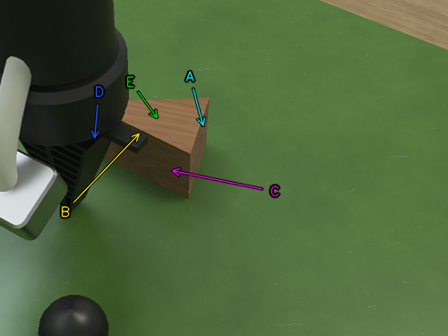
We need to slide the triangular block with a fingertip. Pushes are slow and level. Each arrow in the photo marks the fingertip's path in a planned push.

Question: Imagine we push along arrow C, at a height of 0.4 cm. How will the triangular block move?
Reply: It slides, and turns clockwise by about 20° (seen from above).
